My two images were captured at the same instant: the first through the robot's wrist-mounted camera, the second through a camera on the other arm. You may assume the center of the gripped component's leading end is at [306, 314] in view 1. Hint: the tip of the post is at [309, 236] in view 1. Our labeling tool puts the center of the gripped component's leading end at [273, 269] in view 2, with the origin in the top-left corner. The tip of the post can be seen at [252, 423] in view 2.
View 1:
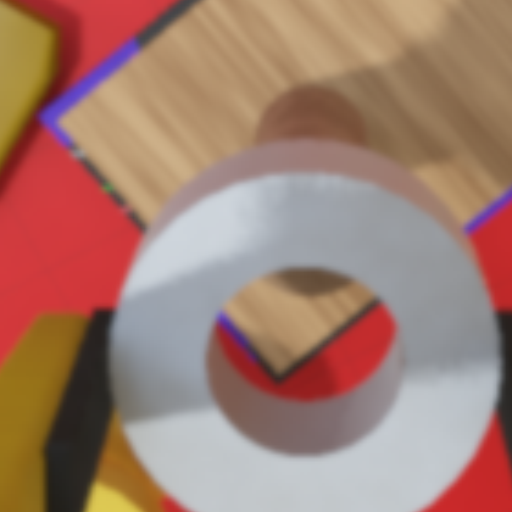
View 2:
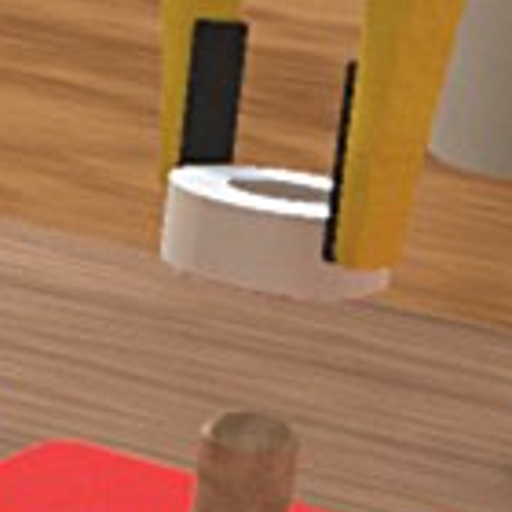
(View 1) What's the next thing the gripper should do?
It's lined up and straight, so push it straight on.

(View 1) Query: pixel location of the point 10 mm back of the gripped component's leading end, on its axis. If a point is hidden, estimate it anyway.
[305, 352]

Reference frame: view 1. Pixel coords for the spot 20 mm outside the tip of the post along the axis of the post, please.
[308, 297]

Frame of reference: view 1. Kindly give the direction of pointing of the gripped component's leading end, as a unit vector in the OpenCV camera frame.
[-0.01, -0.14, 0.99]

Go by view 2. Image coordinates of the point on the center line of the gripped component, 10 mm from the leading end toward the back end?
[282, 205]

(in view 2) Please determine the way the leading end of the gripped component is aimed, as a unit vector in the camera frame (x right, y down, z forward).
[-0.14, 0.95, 0.26]

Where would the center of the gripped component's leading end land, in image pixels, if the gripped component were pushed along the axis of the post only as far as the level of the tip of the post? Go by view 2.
[252, 423]

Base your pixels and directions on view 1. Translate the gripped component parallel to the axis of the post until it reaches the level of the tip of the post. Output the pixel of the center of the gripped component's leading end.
[307, 234]
